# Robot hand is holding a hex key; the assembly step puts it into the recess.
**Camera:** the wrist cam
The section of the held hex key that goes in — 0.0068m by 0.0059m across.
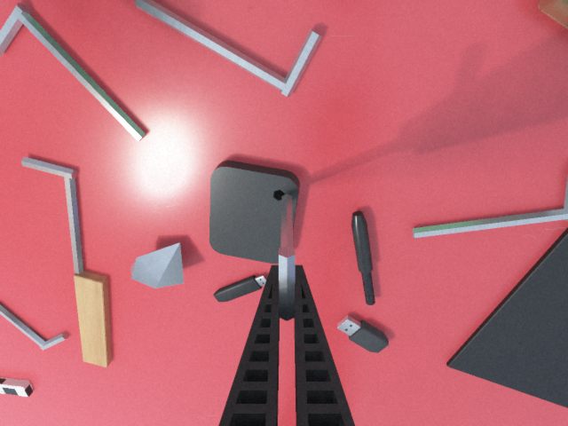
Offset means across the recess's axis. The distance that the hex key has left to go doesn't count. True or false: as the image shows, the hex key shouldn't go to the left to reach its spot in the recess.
False
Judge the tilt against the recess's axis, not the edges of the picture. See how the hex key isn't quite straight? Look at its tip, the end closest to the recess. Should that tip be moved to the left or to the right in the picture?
Right
